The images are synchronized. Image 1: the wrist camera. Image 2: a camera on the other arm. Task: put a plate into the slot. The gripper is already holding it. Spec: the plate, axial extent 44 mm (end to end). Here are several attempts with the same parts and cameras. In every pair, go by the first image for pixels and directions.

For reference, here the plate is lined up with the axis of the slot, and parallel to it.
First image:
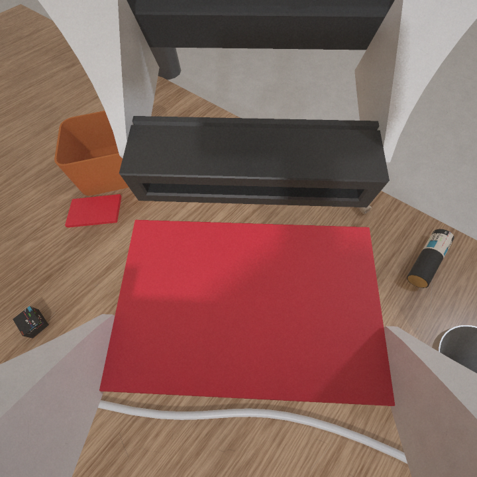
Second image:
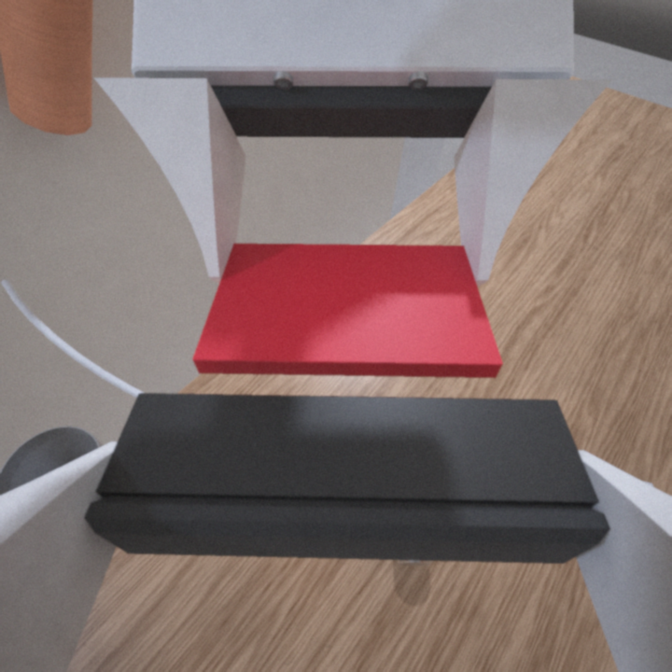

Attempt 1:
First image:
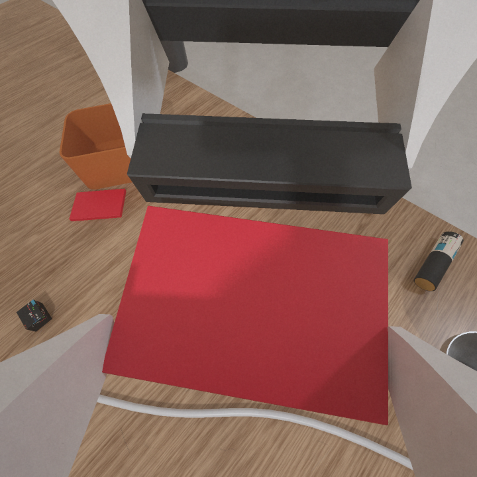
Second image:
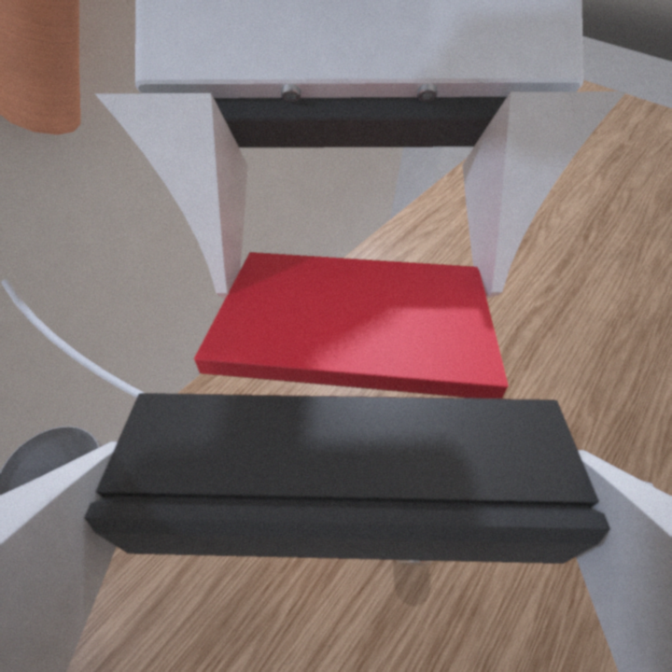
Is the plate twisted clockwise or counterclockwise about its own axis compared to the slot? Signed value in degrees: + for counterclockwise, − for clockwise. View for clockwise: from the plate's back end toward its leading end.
0
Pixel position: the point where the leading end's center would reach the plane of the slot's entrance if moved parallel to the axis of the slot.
(265, 197)
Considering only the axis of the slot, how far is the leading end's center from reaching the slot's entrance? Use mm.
9.0 mm

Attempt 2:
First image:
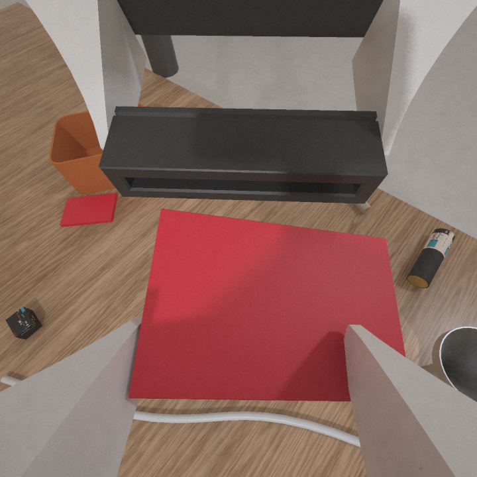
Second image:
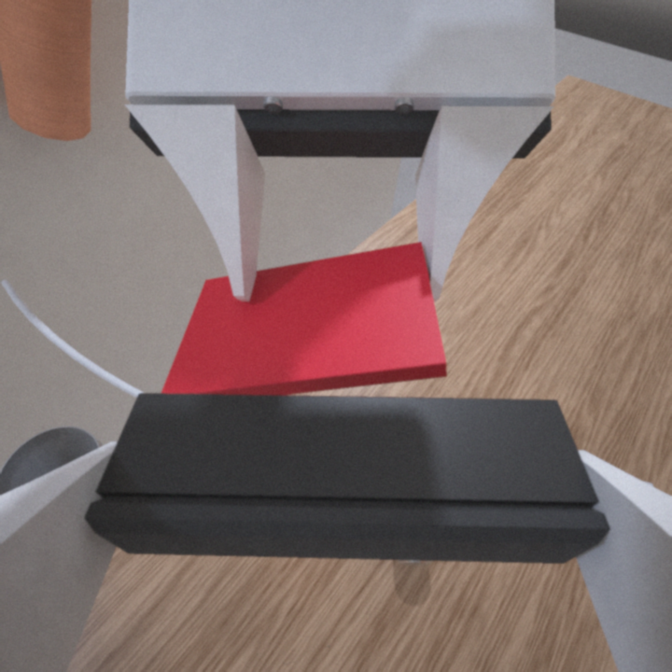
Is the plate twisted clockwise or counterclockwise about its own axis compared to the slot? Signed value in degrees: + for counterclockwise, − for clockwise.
-13
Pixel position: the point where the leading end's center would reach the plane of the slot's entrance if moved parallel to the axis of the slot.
(278, 197)
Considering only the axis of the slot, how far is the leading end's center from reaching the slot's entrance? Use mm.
10.2 mm

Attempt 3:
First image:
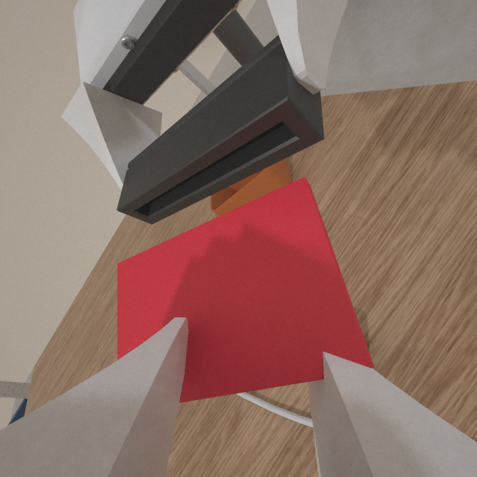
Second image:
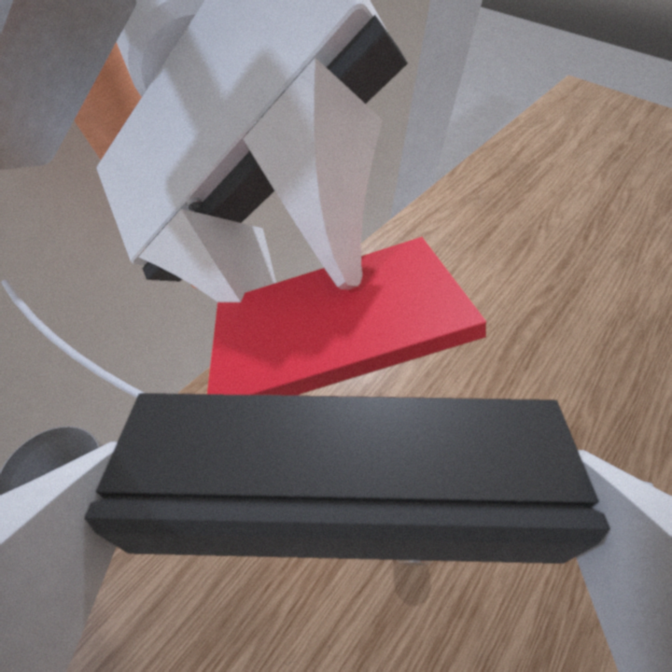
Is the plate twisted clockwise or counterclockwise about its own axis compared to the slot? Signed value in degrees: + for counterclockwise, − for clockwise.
-13
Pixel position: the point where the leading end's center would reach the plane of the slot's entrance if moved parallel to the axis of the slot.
(206, 189)
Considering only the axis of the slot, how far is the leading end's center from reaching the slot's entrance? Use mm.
13.8 mm
